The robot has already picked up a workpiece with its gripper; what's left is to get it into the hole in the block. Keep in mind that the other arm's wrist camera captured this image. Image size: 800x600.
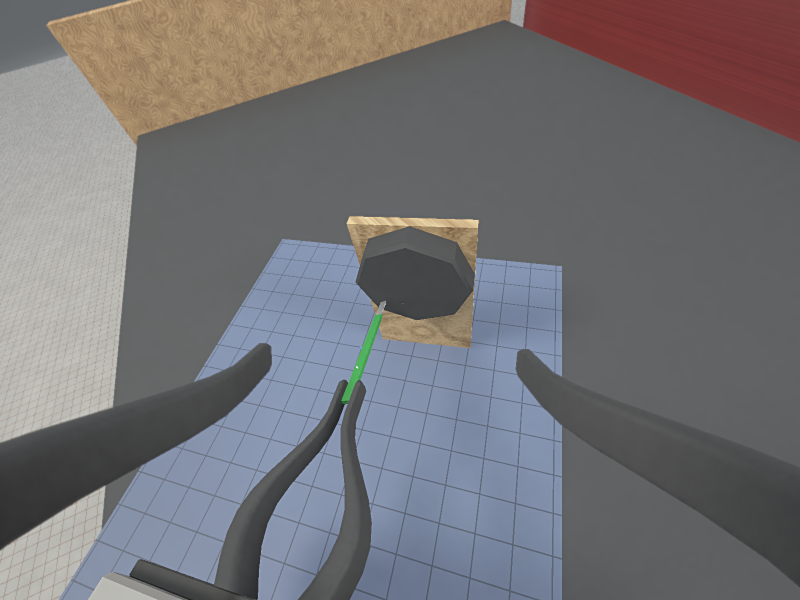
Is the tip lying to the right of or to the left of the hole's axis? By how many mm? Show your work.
Tip at [383, 301], hole at [400, 302]
Gap along the axis ≈ 1.2 mm
Pushed straight in, it lands at [384, 300]
Its miss has a component of 16.5 px left
Scale that way ≈ 1.65 px/mm
Offset = 16.5 / 1.65 = 10.0 mm
So: left, 10.0 mm
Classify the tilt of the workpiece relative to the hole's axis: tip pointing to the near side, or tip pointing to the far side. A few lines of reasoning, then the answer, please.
Tip at [383, 301]
50 mm back along its center line: [358, 371]
If it were straight, that would be at [363, 377]
The difference has a component of 4.2 px to the near side
At about 0.75 px/mm, that's 4.2 / 0.75 = 5.6 mm
Its rear end leans asin(5.6 / 50) = 6° that way, so its tip points to the far side
So: far side
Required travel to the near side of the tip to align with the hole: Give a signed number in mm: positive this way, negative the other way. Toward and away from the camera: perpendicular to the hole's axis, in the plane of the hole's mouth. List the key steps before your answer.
Tip at [383, 301], hole at [400, 302]
Gap along the axis ≈ 1.2 mm
Pushed straight in, it lands at [384, 300]
Its miss has a component of 2.1 px to the far side
Scale that way ≈ 0.94 px/mm
Offset = 2.1 / 0.94 = 2.2 mm
So: 2.2
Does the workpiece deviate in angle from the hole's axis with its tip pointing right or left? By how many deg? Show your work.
Tip at [383, 301]
50 mm back along its center line: [358, 371]
If it were straight, that would be at [363, 377]
The difference has a component of 6.7 px left
At about 1.92 px/mm, that's 6.7 / 1.92 = 3.5 mm
Its rear end leans asin(3.5 / 50) = 4° that way, so its tip points right
So: right, 4°
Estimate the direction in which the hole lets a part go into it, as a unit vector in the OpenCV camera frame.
[0.19, -0.80, 0.58]
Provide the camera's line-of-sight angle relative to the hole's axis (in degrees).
55°
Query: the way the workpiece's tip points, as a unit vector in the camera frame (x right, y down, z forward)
[0.24, -0.71, 0.66]
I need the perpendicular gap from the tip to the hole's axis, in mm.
10.3 mm
